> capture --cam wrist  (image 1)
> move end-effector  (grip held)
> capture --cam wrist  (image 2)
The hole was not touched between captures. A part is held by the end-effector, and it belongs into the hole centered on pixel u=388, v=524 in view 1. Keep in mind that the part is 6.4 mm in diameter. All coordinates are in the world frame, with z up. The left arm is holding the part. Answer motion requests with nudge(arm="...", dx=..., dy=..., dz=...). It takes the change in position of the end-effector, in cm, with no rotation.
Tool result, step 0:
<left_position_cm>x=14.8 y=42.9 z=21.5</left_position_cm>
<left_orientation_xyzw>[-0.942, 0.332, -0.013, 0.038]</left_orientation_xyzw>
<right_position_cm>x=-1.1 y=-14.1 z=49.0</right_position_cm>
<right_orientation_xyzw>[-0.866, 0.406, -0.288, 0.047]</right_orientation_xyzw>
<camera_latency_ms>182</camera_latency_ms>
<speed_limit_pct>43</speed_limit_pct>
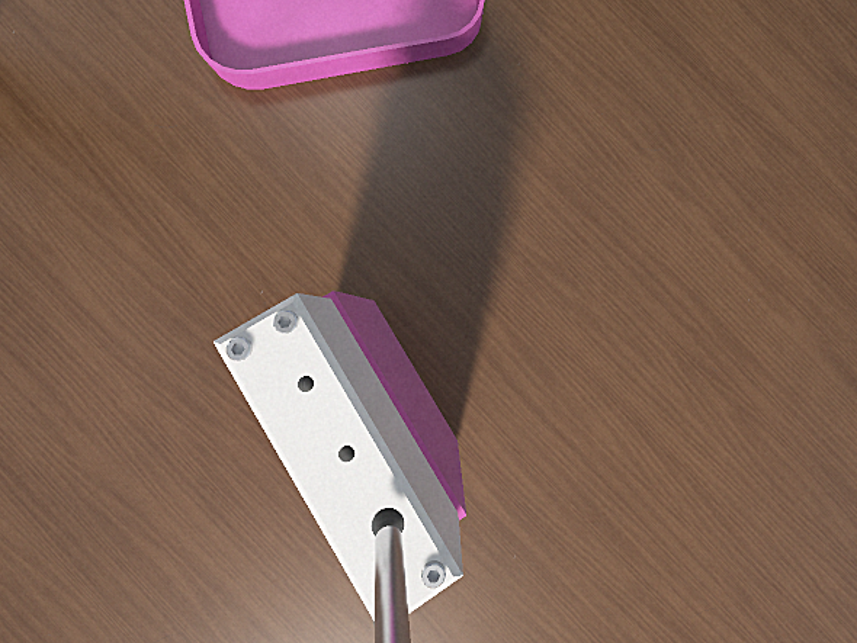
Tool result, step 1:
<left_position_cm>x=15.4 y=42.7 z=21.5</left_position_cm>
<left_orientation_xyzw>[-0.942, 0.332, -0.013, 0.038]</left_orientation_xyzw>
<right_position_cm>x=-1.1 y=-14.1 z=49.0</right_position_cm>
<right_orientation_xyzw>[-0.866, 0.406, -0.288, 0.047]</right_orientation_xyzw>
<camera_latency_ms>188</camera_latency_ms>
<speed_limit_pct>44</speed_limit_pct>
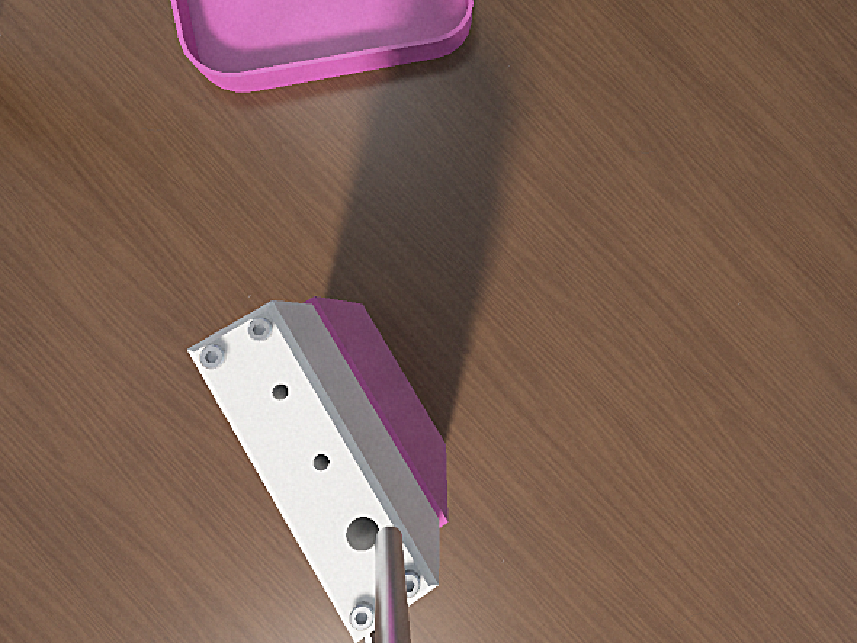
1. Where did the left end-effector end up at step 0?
x=14.8 y=42.9 z=21.5
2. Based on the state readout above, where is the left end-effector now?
x=15.4 y=42.7 z=21.5
